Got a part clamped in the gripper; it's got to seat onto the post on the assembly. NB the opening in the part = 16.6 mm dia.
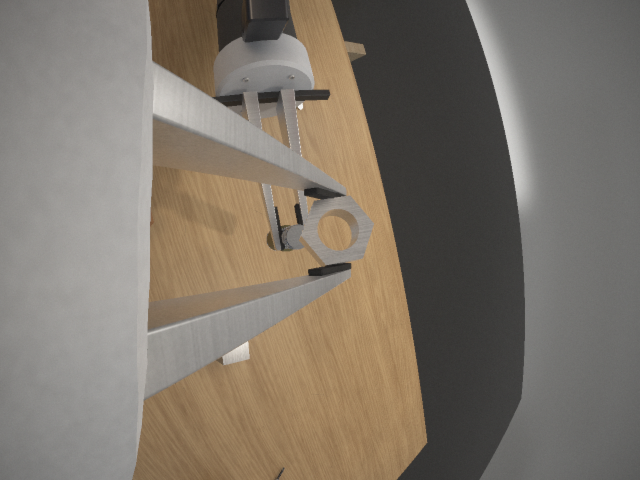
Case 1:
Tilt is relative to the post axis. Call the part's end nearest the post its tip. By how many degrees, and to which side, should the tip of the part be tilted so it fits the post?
8.2° to the left

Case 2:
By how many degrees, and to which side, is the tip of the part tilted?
8.2° to the right

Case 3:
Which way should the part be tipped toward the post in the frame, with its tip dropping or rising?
rising

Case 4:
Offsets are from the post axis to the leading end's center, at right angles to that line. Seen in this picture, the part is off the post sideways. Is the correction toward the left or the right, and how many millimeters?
Toward the left, 1 mm
